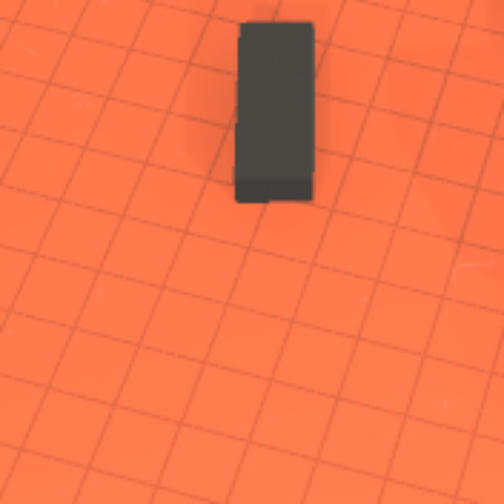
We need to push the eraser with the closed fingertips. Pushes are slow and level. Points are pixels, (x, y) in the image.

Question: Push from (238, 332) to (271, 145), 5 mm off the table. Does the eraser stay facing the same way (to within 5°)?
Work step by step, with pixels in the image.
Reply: In the image, it goes mostly up.
The center of mass is at (275, 110).
The push's line passes through the center of mass.
Pushing up, through the center of mass, slides it with almost no turn.
Answer: Yes.
